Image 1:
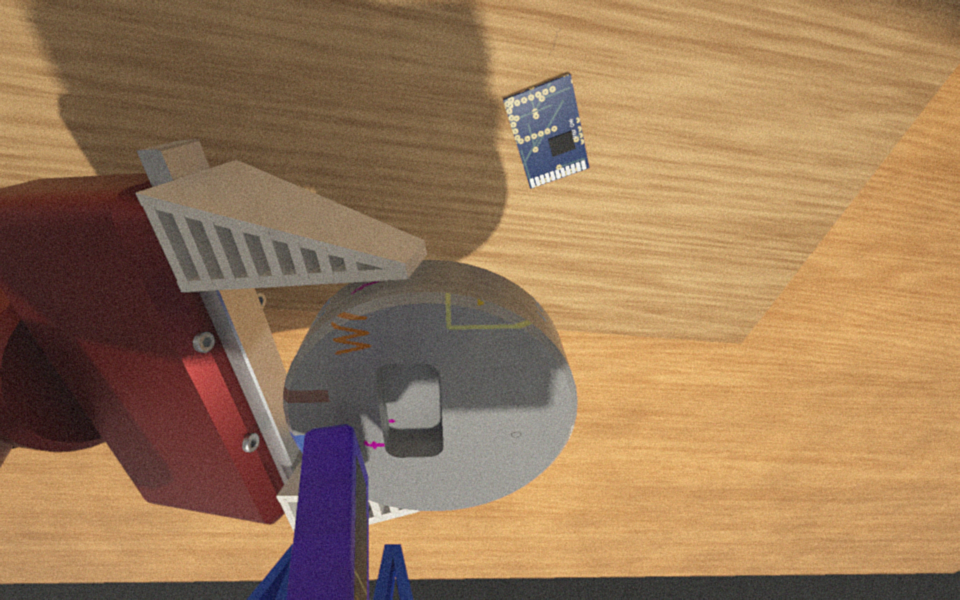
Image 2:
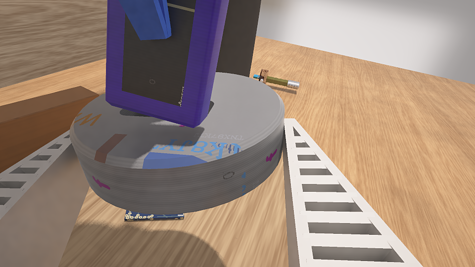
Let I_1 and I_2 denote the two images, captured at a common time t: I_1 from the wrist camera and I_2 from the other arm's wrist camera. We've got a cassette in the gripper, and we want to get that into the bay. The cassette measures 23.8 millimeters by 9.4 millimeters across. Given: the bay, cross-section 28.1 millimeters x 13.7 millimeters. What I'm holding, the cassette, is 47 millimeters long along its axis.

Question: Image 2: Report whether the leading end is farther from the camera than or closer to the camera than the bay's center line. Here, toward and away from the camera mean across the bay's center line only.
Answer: closer

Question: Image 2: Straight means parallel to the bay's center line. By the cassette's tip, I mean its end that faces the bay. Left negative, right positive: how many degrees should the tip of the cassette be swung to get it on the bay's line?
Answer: 16°

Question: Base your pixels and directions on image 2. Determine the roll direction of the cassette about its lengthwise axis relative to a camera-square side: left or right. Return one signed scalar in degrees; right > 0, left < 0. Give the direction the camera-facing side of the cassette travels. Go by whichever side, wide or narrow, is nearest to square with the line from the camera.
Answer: -23
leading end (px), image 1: [339, 452]
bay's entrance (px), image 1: [411, 413]
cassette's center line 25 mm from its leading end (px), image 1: [333, 586]
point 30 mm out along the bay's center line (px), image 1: [393, 549]
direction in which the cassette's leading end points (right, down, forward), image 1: [-0.18, -0.67, 0.72]
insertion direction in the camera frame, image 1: [-0.03, -0.49, 0.87]
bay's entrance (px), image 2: [167, 107]
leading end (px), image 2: [157, 112]
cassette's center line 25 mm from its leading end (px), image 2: [169, 5]
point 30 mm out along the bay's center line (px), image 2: [148, 1]
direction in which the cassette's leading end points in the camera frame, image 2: [-0.22, 0.89, 0.40]
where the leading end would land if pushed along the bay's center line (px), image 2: [162, 132]
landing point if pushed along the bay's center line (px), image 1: [345, 431]
